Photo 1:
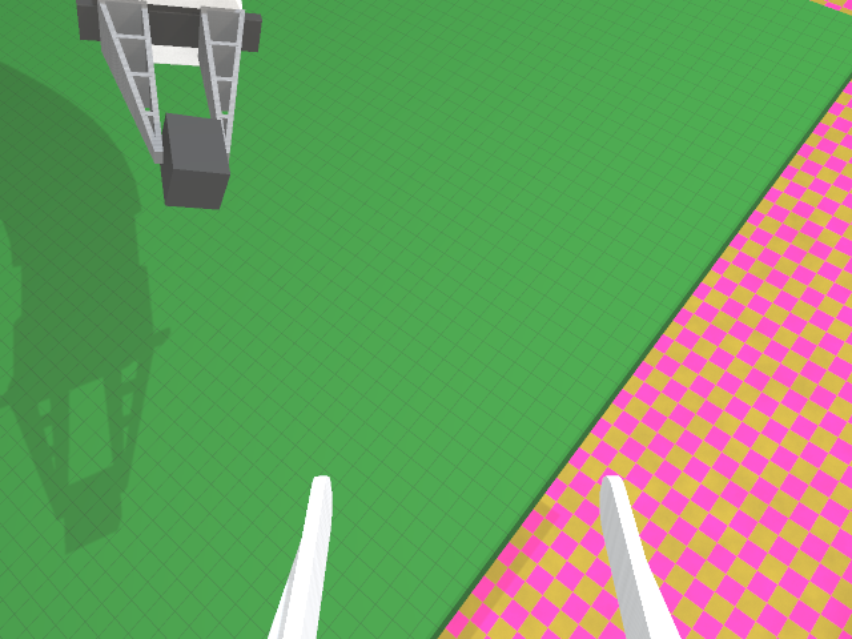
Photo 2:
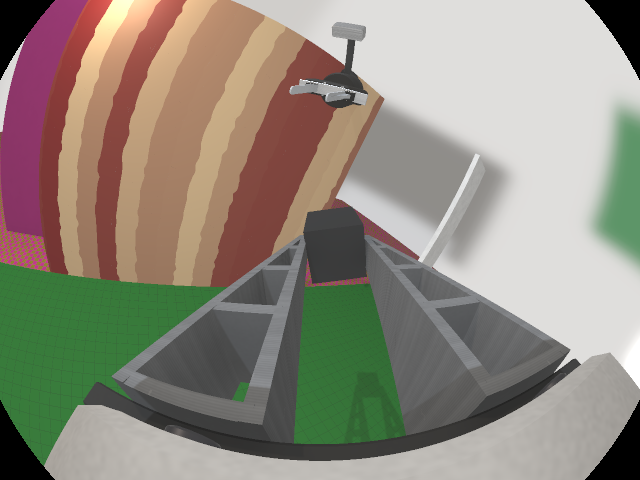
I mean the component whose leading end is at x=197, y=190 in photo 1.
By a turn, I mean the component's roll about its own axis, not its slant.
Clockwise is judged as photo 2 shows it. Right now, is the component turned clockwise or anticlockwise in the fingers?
Anticlockwise
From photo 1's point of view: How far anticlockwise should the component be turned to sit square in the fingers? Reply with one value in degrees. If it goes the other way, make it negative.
8
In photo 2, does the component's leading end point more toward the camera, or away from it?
Away
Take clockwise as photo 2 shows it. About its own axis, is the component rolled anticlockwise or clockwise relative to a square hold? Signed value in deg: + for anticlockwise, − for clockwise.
8
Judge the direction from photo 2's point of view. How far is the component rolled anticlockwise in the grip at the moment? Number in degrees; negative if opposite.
8
